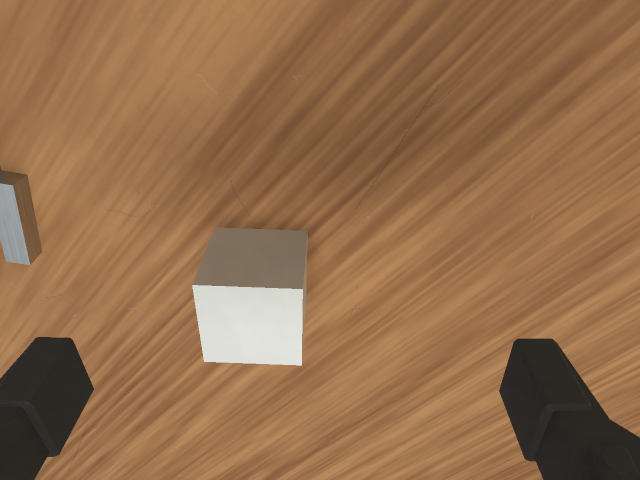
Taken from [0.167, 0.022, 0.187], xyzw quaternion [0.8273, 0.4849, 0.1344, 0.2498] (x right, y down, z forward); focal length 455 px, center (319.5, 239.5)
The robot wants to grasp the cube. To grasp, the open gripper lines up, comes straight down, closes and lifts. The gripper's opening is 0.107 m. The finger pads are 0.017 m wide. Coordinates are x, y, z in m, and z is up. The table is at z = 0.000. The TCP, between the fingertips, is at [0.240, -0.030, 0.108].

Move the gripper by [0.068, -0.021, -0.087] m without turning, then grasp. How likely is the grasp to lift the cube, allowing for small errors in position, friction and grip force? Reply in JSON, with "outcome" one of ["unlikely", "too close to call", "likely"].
{"outcome": "unlikely"}

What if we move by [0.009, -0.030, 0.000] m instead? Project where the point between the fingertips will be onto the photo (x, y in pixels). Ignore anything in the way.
[217, 419]

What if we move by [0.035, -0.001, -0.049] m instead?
[346, 321]
